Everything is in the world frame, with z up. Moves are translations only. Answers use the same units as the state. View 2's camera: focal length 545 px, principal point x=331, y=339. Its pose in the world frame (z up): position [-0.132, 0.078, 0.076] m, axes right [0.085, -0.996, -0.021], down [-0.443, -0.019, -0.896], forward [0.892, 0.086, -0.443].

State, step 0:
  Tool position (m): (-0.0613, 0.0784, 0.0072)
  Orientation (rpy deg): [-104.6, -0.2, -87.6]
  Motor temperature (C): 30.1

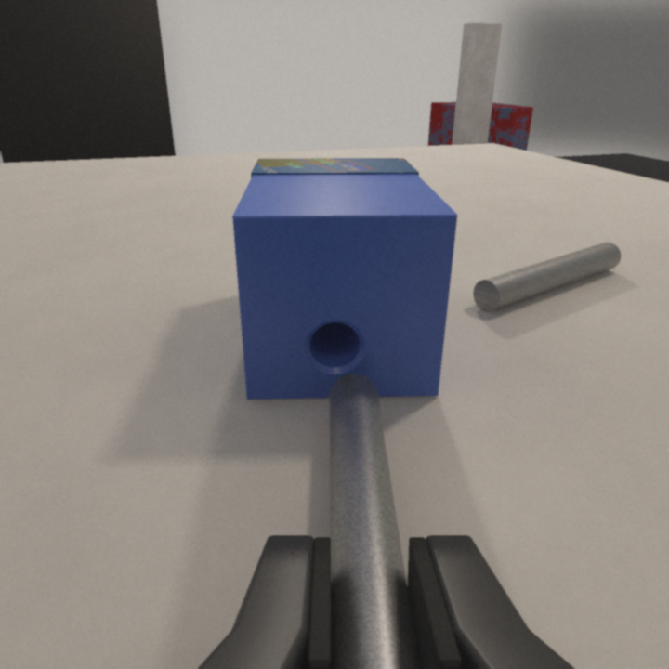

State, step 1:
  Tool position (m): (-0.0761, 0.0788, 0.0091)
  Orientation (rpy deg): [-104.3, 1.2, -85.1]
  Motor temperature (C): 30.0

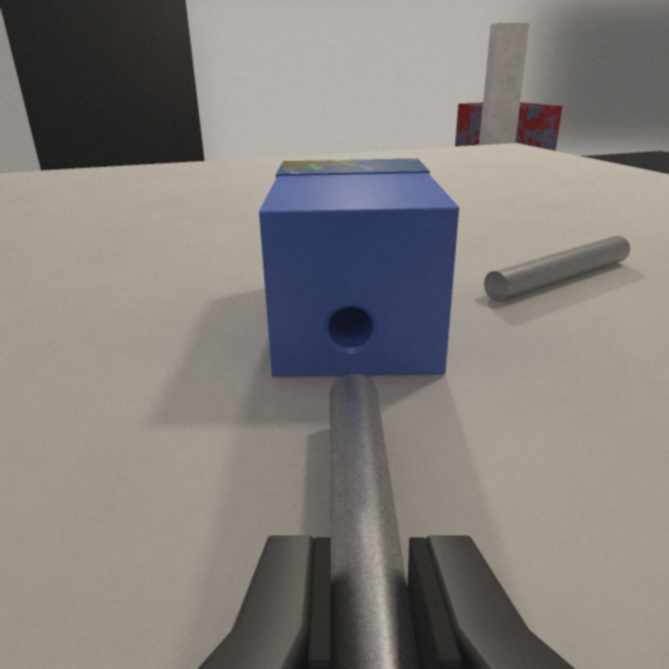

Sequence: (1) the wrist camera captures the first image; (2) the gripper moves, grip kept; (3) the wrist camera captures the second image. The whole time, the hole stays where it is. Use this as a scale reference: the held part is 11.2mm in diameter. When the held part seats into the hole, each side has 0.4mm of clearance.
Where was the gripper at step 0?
(-0.0613, 0.0784, 0.0072)

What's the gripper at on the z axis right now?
0.0091 m

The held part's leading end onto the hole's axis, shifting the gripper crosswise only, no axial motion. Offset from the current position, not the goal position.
(0.0000, 0.0000, 0.0067)

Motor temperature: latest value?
30.0 C
